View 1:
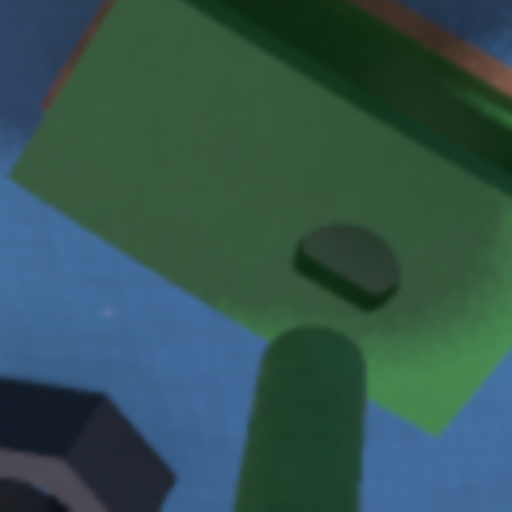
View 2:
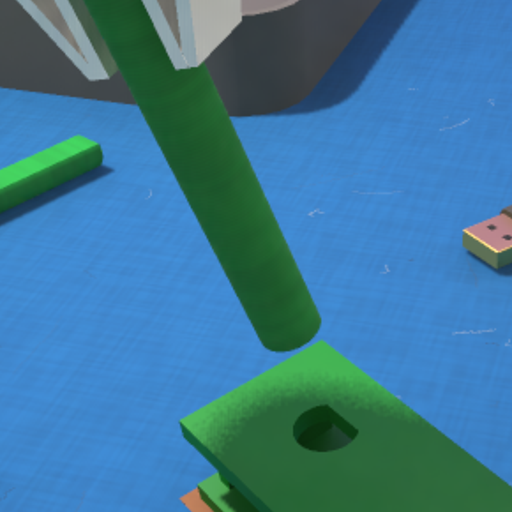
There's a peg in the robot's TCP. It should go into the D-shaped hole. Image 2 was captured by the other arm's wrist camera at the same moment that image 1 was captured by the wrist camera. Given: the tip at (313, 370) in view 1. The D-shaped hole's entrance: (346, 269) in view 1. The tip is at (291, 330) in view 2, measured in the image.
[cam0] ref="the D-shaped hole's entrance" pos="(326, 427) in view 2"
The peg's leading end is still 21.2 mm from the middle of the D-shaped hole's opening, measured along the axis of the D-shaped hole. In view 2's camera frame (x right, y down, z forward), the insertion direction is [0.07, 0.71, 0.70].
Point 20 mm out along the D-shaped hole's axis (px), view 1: (295, 381)
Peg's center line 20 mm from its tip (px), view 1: (299, 484)
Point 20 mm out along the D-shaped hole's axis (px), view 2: (310, 329)
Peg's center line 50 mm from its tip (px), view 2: (136, 13)
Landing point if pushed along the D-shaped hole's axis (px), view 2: (309, 435)
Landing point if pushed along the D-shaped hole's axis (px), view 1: (365, 252)
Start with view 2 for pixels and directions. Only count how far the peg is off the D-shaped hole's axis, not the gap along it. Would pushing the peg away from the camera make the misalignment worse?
No
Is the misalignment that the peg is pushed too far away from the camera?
No
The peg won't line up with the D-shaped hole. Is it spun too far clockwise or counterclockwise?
It's spun 28.1° too far counterclockwise.
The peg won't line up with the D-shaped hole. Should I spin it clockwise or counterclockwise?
Spin it 28.1° clockwise.
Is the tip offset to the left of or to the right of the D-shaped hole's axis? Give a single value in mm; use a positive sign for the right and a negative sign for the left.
-3
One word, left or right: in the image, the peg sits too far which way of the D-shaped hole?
left
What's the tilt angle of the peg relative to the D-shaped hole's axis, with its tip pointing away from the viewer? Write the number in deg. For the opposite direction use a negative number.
1.0
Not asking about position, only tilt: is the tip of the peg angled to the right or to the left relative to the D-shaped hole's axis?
Right
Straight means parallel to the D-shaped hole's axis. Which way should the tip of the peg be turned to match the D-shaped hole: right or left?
Left
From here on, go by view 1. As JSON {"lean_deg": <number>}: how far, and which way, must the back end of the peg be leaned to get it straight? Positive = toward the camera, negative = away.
{"lean_deg": -10.3}
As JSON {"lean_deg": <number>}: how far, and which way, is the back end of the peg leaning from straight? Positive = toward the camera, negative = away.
{"lean_deg": 10.3}
